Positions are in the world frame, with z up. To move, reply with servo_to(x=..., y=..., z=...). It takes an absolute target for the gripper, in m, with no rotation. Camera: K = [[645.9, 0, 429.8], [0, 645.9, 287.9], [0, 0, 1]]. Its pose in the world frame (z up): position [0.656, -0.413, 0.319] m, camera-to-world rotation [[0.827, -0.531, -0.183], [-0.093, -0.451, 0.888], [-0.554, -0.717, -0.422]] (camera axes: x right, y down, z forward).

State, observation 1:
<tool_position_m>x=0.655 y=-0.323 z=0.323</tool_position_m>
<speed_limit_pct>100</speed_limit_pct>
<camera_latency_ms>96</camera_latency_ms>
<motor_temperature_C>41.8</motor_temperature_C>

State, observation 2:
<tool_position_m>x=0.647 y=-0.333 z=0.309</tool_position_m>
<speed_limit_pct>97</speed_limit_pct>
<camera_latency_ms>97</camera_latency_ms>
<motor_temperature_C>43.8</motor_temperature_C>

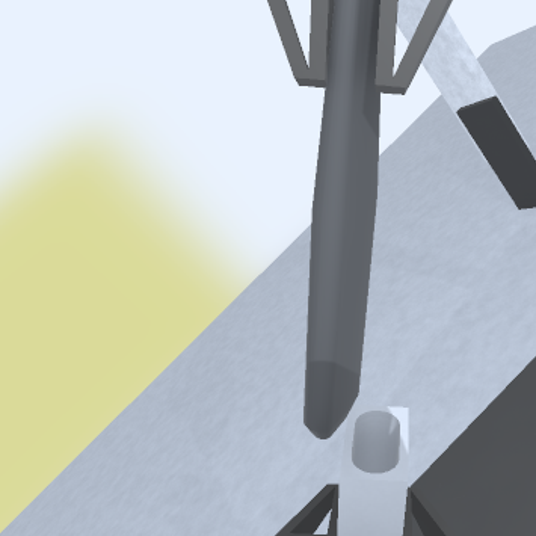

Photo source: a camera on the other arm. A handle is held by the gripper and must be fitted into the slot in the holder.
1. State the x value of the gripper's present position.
0.647
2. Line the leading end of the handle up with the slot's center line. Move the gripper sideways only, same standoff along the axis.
servo_to(x=0.653, y=-0.333, z=0.304)
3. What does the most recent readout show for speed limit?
97%
